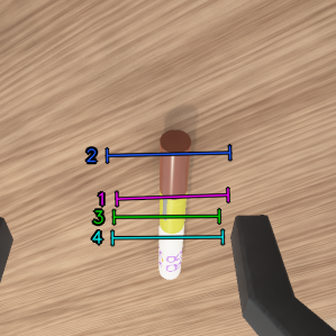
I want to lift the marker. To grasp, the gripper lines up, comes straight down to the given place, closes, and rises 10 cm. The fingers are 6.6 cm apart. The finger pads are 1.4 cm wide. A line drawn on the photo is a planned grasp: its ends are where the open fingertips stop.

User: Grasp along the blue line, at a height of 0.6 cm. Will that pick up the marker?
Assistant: Yes.
